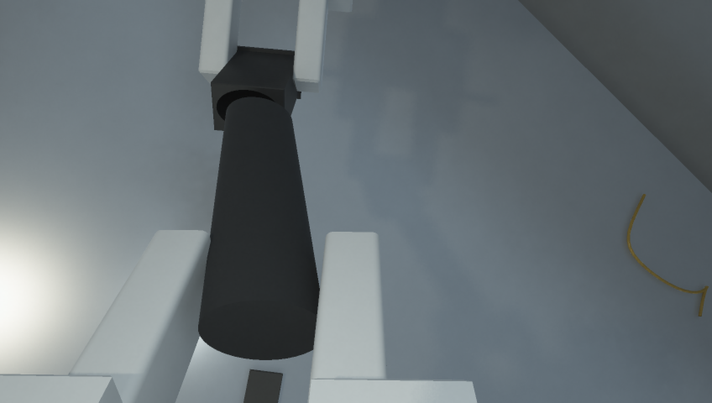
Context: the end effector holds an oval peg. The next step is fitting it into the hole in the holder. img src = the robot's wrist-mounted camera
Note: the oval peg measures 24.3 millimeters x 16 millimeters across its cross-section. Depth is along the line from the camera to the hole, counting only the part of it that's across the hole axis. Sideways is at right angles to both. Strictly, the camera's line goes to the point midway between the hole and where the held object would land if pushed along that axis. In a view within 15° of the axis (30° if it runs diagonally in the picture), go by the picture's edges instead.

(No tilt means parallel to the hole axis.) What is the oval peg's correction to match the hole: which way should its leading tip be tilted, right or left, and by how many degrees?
Right, 9.8 degrees
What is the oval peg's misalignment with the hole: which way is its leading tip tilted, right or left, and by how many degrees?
Left, 9.8 degrees
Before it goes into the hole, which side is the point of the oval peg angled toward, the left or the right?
It's angled toward the left.
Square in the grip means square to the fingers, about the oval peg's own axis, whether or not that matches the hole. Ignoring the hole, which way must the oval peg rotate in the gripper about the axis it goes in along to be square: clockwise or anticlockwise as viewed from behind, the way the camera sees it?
anticlockwise
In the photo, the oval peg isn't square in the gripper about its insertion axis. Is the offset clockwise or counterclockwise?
Clockwise
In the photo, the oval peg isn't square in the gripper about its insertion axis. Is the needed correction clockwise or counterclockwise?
Counterclockwise
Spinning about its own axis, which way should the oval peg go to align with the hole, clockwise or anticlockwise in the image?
It should go anticlockwise.
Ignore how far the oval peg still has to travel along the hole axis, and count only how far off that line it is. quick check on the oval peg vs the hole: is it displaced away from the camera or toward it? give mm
toward the camera, 4.2 mm
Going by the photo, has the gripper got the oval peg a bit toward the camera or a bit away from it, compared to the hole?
A bit toward the camera, 4.2 mm.
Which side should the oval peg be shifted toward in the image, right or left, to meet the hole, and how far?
Left, 5.2 mm
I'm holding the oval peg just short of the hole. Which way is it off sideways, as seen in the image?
Right.
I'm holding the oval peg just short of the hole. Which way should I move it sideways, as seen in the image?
Left.
